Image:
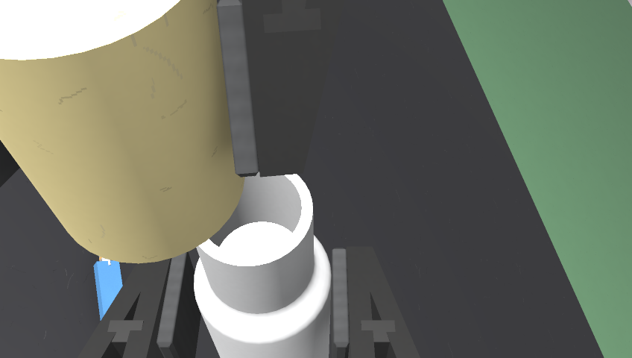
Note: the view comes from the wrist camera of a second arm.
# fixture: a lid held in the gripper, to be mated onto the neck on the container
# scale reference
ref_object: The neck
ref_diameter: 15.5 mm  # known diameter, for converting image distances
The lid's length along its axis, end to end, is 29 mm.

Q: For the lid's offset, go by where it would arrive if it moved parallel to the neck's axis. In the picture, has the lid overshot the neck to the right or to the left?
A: It has overshot to the left.
